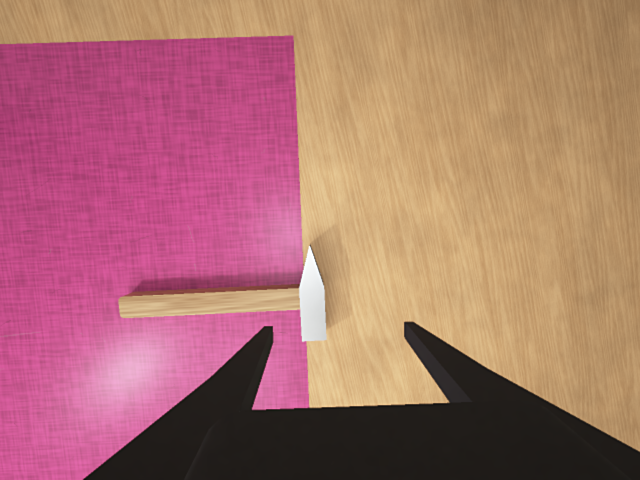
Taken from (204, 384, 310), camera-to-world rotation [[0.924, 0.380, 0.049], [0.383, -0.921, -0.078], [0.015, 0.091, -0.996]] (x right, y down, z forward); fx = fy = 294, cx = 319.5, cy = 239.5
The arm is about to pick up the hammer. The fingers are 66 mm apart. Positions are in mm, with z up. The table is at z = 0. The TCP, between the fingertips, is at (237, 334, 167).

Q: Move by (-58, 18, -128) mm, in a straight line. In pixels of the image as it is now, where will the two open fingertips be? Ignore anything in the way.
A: (242, 235) and (313, 233)

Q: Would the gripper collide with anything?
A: No

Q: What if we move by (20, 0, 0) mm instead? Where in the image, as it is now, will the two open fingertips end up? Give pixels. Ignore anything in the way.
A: (310, 347) and (439, 343)

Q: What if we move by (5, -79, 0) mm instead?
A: (226, 471) and (352, 466)

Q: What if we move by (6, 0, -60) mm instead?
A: (293, 301) and (386, 298)

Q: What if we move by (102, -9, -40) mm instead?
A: (421, 377) and (520, 373)
